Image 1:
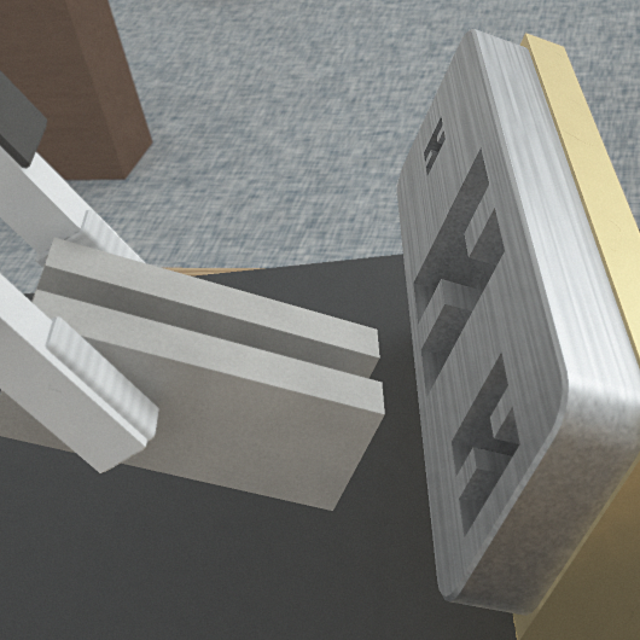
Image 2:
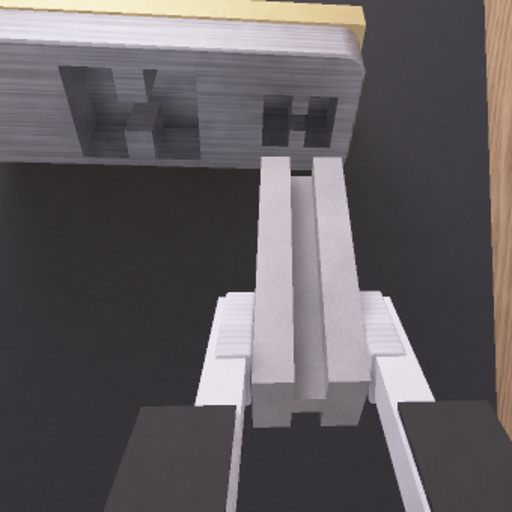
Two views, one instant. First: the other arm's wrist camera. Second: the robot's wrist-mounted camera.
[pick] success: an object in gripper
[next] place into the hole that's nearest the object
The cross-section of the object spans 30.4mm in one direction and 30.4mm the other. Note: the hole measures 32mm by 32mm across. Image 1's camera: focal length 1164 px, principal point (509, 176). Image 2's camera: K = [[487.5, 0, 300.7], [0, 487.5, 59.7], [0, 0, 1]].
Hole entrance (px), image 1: (483, 442)
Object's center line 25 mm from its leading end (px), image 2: (301, 238)
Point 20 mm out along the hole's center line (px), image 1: (407, 425)

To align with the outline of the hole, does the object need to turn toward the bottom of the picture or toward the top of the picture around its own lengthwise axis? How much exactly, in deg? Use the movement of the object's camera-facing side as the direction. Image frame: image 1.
Down, 2°

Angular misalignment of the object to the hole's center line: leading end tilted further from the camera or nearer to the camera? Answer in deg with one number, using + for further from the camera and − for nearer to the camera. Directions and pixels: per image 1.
1

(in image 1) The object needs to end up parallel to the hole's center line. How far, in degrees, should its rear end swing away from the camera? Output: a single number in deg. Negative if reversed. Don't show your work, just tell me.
1
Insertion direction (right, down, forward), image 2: [-0.03, -0.61, 0.79]
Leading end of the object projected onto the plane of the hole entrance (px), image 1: (480, 446)
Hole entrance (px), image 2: (298, 122)
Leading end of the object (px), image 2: (299, 183)
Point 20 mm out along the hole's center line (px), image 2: (299, 156)

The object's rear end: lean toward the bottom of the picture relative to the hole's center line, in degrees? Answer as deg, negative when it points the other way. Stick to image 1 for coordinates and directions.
-1

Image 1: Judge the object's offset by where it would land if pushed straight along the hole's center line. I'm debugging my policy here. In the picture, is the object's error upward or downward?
Downward
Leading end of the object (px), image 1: (355, 417)
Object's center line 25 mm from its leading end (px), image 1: (253, 391)
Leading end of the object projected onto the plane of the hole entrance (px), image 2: (297, 125)

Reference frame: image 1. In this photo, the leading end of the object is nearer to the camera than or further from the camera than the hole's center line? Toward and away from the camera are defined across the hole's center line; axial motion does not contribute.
Further

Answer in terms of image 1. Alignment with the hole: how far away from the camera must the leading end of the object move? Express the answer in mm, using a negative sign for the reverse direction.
-1.2

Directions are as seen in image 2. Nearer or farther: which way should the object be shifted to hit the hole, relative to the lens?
Nearer
